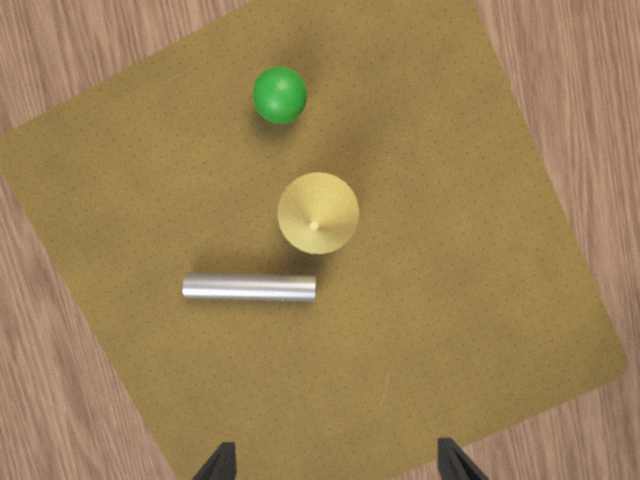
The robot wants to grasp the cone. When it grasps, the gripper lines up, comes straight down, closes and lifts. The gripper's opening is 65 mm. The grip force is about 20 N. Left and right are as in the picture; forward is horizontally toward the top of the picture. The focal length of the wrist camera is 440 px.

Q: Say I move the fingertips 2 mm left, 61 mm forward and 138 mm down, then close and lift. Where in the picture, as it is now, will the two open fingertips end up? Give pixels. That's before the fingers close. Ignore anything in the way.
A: [277, 228] and [382, 225]

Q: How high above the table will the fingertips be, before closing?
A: 80 mm

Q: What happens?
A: It's held firmly, and lifts cleanly.

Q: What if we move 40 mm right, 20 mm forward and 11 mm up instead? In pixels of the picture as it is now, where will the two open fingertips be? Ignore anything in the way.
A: [362, 418] and [587, 413]

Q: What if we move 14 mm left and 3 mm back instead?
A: [192, 465] and [392, 461]

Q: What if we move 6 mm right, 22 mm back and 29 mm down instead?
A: [267, 463] and [432, 460]

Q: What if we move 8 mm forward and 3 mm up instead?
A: [233, 439] and [440, 434]

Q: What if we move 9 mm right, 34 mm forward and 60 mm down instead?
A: [282, 305] and [427, 301]
